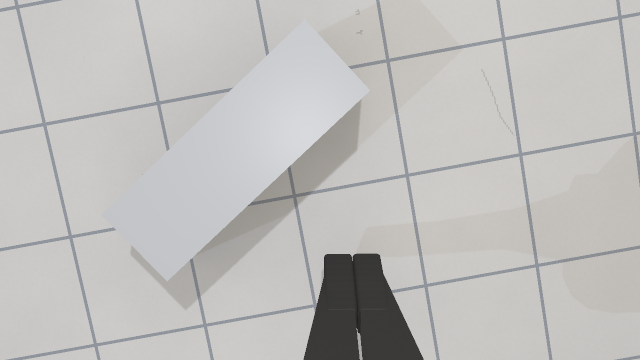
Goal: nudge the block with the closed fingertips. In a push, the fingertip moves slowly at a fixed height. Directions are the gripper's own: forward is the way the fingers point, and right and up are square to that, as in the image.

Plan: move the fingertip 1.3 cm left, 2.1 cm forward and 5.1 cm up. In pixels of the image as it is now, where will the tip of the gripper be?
(306, 75)

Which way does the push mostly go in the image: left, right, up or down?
up

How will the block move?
It slides, and turns counterclockwise by about 30° (seen from above).
